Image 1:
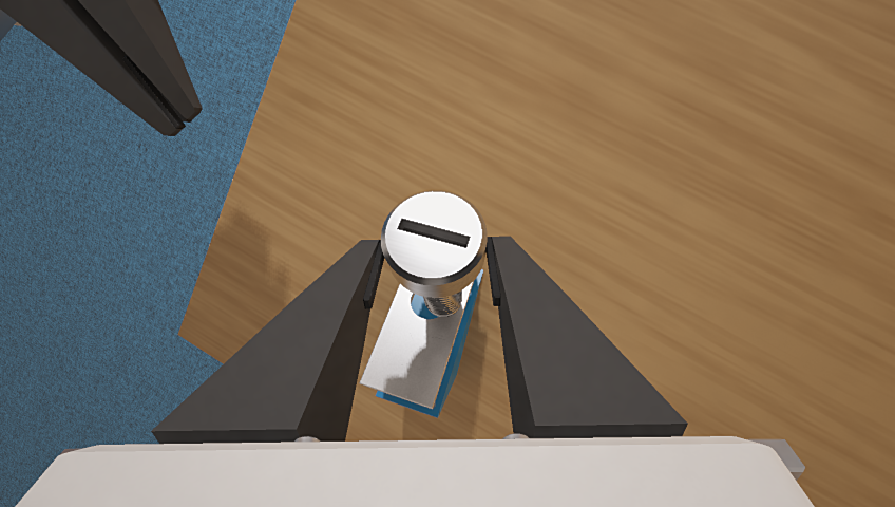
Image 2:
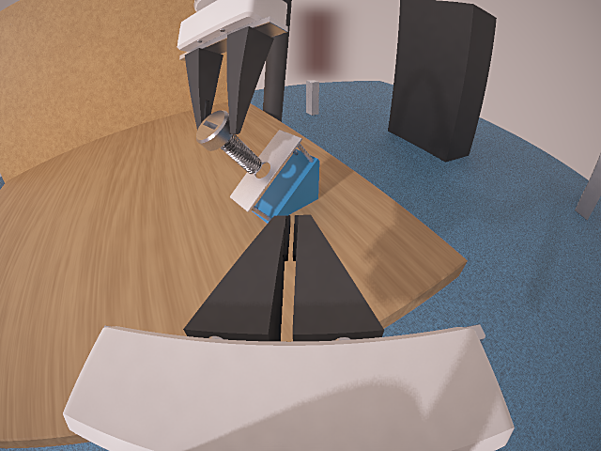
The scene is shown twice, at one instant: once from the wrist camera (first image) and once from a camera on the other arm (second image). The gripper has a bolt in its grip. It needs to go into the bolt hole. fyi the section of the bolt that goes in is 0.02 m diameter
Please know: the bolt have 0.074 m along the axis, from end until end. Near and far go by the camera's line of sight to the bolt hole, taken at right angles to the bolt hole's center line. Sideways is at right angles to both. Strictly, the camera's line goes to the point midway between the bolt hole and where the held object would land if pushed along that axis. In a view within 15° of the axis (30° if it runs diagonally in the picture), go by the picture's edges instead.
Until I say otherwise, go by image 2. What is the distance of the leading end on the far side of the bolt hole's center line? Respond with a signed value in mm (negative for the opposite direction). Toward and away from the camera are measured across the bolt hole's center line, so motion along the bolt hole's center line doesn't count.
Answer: 7.4
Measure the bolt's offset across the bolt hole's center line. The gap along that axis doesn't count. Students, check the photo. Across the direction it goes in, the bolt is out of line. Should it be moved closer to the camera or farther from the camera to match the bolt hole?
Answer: Closer
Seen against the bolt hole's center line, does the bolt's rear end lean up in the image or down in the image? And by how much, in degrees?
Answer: 2° up
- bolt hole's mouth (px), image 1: (429, 300)
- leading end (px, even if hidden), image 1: (443, 299)
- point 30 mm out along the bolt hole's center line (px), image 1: (424, 277)
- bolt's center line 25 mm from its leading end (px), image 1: (440, 282)
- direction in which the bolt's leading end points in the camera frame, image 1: [0.04, 0.42, 0.91]
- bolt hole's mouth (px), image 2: (262, 170)
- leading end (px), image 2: (255, 167)
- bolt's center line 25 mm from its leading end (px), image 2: (241, 154)
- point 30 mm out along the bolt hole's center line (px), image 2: (245, 155)
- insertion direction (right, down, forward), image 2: [0.46, 0.34, 0.82]
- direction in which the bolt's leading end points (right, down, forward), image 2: [0.44, 0.37, 0.82]
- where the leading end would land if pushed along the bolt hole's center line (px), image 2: (257, 169)
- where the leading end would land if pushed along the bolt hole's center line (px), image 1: (443, 302)
